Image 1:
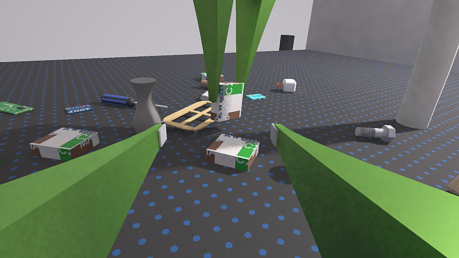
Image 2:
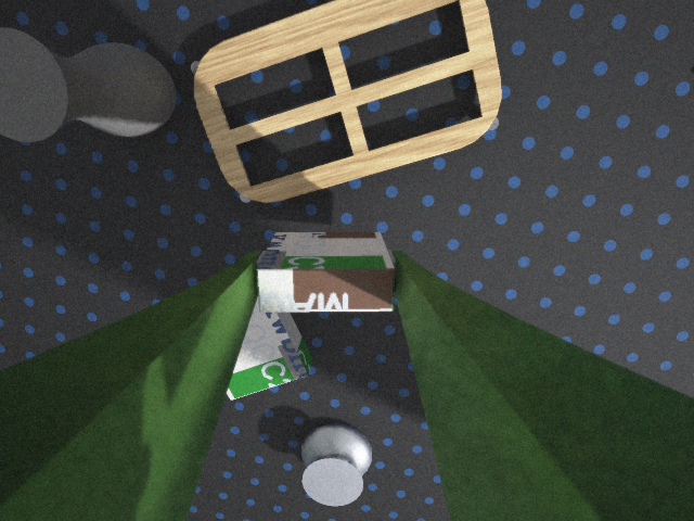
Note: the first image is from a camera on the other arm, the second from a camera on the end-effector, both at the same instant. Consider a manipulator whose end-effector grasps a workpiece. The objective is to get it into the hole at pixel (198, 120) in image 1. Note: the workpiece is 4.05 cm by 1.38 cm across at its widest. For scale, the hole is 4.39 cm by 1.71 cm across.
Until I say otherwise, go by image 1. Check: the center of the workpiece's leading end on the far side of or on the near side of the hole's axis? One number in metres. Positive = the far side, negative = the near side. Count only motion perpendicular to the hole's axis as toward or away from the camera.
-0.0174
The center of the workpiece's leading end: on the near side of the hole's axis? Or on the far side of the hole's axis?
near side
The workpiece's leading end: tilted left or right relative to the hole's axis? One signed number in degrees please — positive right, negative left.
-3
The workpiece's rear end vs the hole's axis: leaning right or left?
right
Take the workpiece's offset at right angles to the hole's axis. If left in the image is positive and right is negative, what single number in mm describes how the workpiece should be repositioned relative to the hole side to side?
+35.3 mm
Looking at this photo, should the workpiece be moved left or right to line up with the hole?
It should be moved left.
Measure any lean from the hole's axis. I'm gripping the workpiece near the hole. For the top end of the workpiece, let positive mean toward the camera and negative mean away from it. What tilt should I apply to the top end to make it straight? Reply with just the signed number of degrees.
5
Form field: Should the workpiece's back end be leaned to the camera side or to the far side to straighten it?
The back end should be leaned 5° to the camera side.
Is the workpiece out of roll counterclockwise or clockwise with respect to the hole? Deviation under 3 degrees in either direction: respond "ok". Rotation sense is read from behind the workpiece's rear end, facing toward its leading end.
clockwise
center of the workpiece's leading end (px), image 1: [225, 118]
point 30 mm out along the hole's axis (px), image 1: [198, 98]
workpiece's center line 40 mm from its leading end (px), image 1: [228, 86]
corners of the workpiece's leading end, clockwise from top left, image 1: [210, 119], [232, 114], [239, 117], [218, 122]
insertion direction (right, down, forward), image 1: [-0.04, 0.91, 0.42]
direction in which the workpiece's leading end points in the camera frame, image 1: [-0.09, 0.94, 0.33]
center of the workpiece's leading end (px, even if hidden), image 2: [328, 248]
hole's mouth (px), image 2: [293, 150]
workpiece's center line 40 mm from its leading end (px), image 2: [326, 285]
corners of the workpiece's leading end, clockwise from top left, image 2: [277, 233], [379, 232], [378, 264], [278, 264]
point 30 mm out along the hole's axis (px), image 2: [276, 159]
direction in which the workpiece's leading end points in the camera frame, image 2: [-0.02, -0.30, 0.95]
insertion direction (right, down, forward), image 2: [0.08, -0.33, 0.94]
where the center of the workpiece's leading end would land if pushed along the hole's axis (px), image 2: [331, 241]
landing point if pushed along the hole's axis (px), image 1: [225, 125]
